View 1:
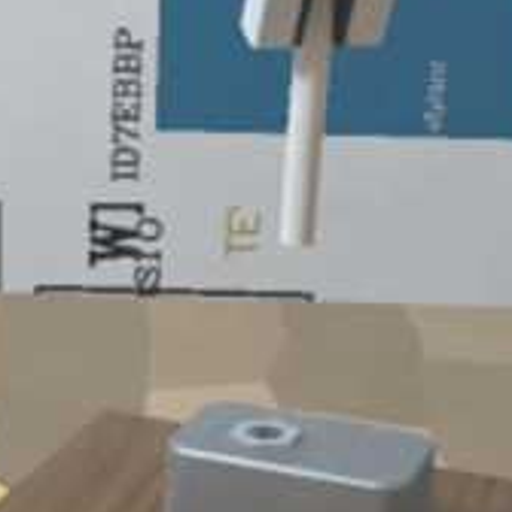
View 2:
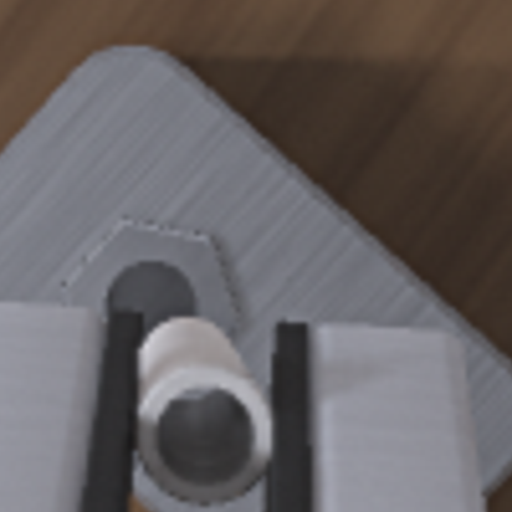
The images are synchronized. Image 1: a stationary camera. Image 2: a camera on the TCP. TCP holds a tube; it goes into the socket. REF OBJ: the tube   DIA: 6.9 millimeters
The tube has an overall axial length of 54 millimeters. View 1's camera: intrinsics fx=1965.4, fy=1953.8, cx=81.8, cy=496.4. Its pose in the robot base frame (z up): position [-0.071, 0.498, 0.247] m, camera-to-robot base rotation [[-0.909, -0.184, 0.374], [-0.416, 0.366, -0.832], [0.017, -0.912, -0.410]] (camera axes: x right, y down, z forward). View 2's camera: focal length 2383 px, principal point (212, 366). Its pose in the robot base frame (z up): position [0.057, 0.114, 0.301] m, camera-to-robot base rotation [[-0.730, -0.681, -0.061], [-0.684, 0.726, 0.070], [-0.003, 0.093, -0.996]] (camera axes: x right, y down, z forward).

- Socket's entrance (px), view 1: (265, 432)
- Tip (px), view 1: (296, 242)
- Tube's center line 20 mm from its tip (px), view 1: (304, 145)
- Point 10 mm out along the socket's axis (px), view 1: (268, 388)
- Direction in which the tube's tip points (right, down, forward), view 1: [-0.04, 0.93, 0.38]
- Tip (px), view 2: (187, 366)
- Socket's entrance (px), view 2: (151, 306)
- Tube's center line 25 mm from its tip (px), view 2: (194, 392)
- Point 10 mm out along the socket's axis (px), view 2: (147, 314)
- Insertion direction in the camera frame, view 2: [0.00, -0.09, 1.00]
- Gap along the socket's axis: 42 mm
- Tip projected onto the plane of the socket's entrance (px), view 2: (194, 322)
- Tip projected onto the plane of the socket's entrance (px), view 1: (284, 432)
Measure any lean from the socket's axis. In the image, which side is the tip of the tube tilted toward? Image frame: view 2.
Left
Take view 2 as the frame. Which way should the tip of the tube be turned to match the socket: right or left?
Right
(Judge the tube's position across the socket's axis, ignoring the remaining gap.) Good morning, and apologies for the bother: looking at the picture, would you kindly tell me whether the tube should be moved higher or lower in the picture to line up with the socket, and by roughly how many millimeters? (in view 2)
Higher, by 1 mm
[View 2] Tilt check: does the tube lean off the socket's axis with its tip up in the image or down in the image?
Down
